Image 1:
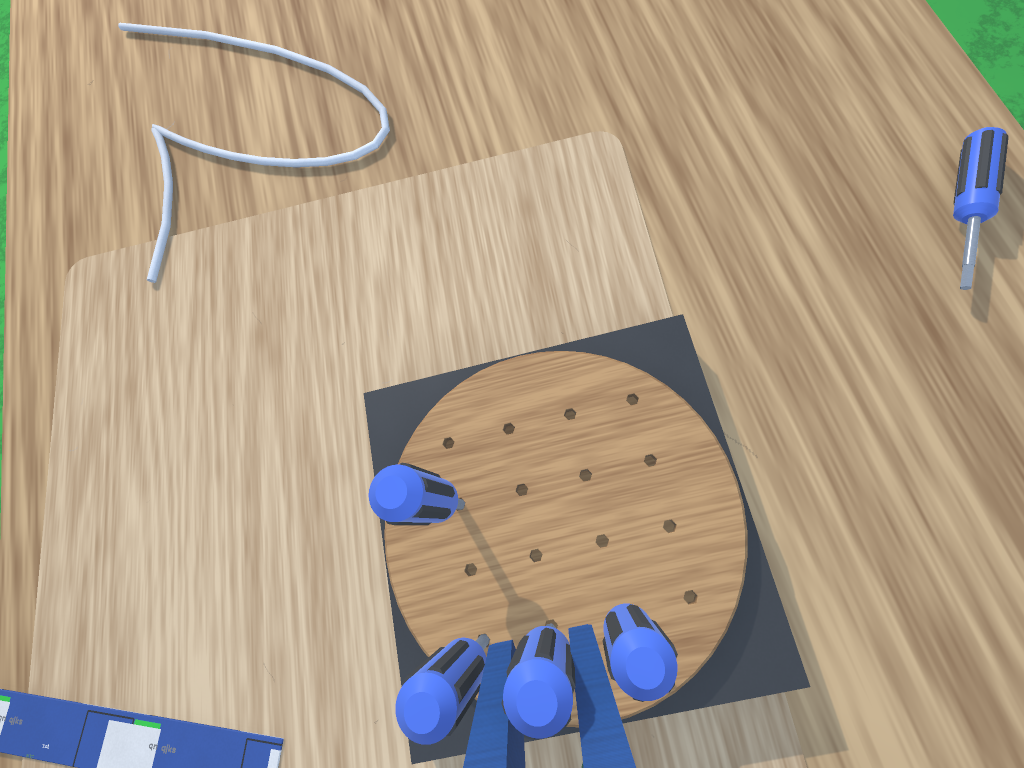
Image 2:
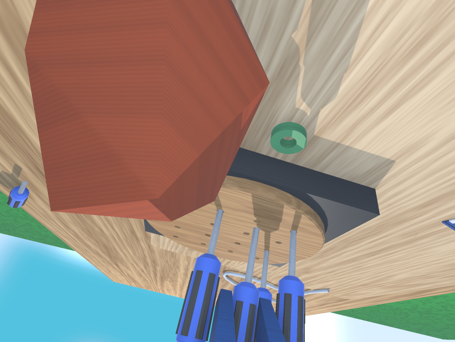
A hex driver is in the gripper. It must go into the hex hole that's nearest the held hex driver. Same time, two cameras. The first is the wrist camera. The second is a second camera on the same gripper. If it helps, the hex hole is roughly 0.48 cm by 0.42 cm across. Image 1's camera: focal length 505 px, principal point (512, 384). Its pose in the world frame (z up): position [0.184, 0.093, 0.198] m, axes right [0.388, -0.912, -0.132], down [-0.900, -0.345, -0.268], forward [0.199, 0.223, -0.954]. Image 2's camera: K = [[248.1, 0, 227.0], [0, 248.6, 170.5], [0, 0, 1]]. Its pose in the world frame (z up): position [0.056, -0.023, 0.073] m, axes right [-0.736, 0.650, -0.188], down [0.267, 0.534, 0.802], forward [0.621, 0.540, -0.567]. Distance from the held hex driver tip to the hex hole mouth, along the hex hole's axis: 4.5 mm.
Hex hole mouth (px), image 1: (551, 626)
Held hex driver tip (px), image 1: (550, 629)
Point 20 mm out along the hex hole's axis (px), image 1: (547, 639)
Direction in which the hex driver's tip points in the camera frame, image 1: [0.11, 0.27, 0.96]
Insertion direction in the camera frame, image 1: [0.13, 0.27, 0.95]
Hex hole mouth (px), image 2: (257, 221)
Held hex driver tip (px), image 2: (256, 228)
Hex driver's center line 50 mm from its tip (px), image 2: (242, 320)
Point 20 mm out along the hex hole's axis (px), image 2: (253, 253)
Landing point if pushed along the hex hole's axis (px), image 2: (257, 221)
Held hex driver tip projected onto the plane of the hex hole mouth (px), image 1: (551, 626)
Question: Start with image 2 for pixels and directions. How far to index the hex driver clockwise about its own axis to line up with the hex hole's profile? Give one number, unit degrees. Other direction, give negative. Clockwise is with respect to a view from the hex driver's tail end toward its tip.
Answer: 0
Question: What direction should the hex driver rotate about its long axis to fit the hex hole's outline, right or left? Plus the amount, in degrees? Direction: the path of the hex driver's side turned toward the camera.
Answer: 0 degrees
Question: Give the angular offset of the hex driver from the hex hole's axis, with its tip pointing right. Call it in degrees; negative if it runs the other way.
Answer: +1
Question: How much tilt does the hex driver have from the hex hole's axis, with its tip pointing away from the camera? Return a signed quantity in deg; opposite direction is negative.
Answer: 0
